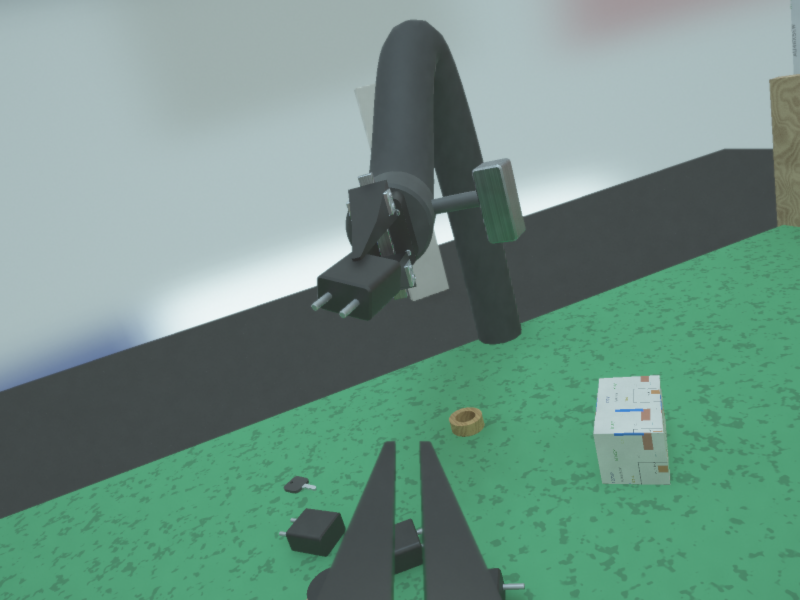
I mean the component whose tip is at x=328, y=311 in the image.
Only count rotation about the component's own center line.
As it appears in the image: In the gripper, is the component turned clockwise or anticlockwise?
Clockwise

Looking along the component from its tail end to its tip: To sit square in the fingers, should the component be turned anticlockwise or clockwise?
Clockwise
